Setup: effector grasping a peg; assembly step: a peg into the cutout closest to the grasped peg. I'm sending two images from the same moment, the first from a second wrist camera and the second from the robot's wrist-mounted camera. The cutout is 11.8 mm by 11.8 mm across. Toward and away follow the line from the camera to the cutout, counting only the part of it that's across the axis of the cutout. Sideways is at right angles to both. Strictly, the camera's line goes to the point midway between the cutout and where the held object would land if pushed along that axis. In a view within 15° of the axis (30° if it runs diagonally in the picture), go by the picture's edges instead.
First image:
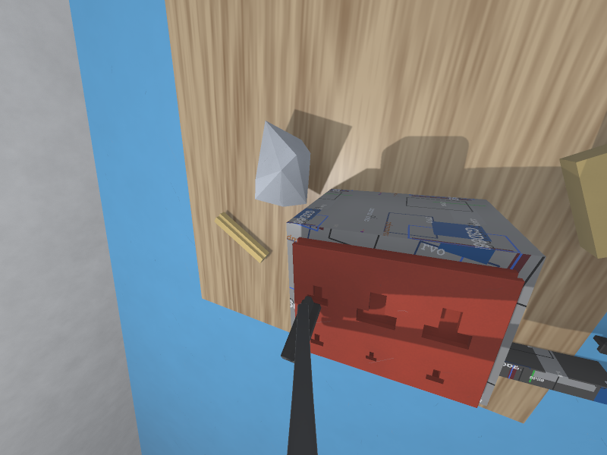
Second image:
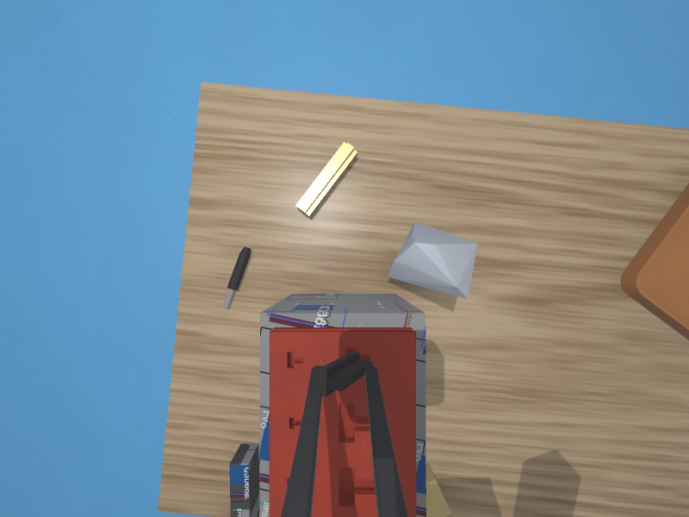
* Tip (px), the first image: (310, 300)
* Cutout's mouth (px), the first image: (317, 295)
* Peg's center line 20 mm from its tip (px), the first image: (297, 337)
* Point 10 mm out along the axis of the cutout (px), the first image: (310, 307)
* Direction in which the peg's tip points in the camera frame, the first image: [0.36, -0.76, 0.55]
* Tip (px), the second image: (363, 363)
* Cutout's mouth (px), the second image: (358, 360)
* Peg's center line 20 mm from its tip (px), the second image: (342, 376)
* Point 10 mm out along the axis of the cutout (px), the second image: (359, 367)
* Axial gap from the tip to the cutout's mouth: 0.7 cm
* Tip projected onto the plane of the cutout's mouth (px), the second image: (362, 358)
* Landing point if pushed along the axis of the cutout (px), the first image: (315, 292)

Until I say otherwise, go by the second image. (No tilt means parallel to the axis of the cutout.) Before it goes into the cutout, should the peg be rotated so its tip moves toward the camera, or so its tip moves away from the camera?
It should be rotated so its tip moves toward the camera.

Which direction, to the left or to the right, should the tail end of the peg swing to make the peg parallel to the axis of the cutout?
Right

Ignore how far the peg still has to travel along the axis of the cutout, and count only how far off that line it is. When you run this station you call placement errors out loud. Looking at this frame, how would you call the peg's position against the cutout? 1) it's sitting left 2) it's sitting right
2

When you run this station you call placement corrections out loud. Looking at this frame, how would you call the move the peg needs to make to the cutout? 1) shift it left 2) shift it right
1
